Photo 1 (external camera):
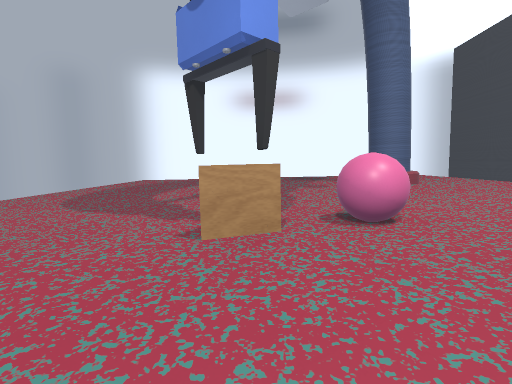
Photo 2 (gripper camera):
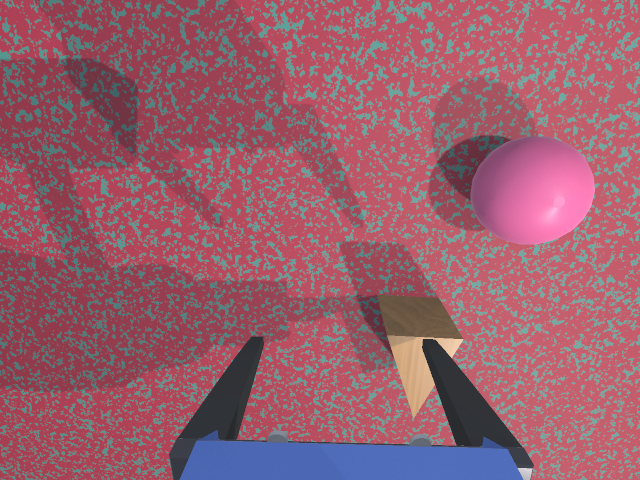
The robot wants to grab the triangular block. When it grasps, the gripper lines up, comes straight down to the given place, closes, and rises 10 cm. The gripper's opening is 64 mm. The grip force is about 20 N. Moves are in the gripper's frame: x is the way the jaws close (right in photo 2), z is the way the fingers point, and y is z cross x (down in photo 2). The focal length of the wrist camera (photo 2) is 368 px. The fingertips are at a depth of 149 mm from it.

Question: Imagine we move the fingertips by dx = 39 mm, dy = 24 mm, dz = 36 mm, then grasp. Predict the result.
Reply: It's held firmly, and lifts cleanly.

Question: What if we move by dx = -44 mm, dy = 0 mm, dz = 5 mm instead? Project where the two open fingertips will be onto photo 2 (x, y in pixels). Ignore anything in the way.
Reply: [162, 331] and [313, 334]

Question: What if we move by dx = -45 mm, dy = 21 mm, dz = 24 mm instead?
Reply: [184, 348] and [314, 350]
